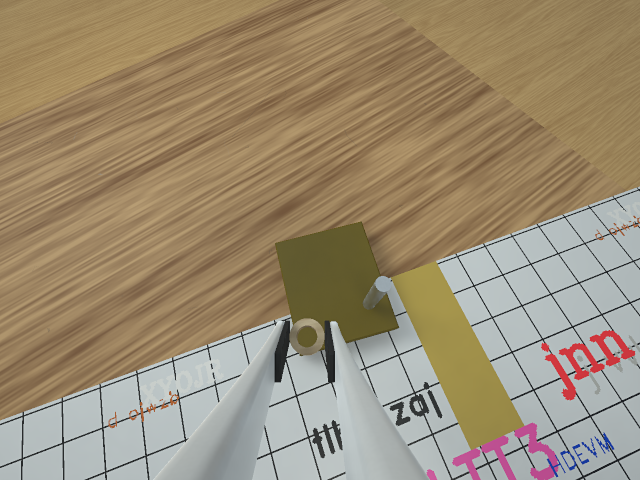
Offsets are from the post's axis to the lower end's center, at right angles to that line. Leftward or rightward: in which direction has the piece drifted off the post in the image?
Leftward
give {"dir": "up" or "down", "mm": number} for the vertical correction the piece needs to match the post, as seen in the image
{"dir": "up", "mm": 24.6}
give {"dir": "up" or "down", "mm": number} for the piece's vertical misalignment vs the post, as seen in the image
{"dir": "down", "mm": 24.6}
